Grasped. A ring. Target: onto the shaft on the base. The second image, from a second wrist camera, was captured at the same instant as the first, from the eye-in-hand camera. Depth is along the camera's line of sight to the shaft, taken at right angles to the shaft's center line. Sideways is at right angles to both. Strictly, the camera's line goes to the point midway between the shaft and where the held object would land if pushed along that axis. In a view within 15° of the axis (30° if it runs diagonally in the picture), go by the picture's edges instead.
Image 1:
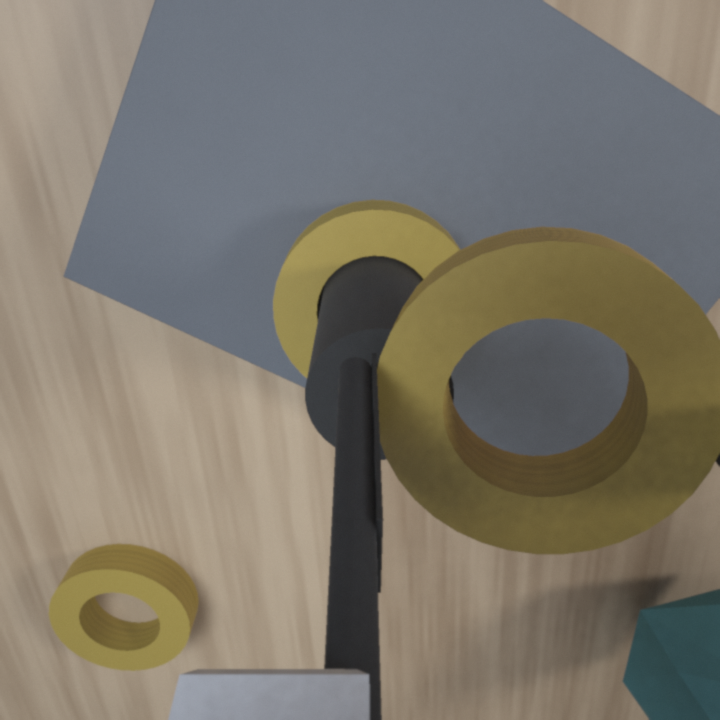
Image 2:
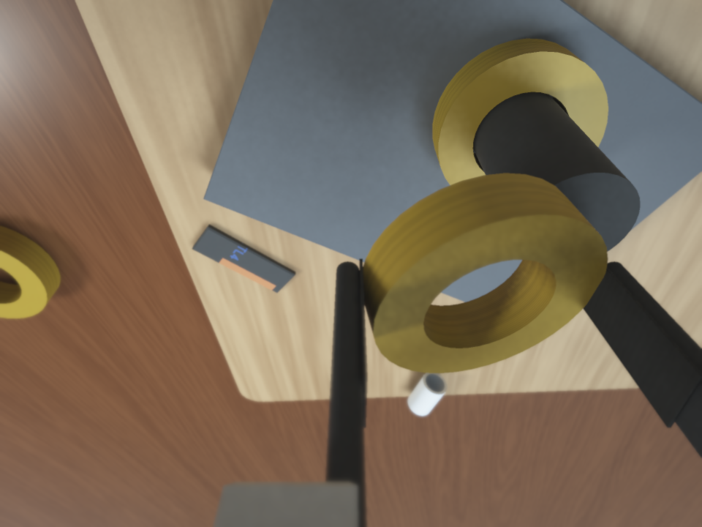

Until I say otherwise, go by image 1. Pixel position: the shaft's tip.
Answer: (379, 397)
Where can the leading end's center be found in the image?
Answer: (535, 379)
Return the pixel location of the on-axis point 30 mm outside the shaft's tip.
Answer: (384, 512)
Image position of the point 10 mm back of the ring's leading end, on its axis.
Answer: (540, 406)
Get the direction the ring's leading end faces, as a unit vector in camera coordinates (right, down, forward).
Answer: [0.20, -0.35, 0.92]
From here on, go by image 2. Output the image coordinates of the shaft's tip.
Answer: (576, 224)
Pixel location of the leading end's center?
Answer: (466, 265)
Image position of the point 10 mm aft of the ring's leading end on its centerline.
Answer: (484, 300)
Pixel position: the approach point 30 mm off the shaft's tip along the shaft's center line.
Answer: (648, 332)
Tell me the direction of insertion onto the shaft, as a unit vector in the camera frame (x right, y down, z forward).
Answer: [-0.01, -0.67, 0.75]
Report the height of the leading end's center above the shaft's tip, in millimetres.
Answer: 5.9 mm
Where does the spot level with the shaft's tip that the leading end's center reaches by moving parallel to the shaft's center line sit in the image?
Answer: (460, 247)
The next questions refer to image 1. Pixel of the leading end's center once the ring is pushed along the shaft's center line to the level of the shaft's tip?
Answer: (526, 363)
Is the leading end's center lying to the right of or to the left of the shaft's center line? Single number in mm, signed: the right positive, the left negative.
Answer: 25.0
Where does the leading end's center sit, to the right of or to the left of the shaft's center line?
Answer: right
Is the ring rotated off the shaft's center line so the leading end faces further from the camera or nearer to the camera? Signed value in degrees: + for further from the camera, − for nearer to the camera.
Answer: 7
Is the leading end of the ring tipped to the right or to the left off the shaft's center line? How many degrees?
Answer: right, 9 deg
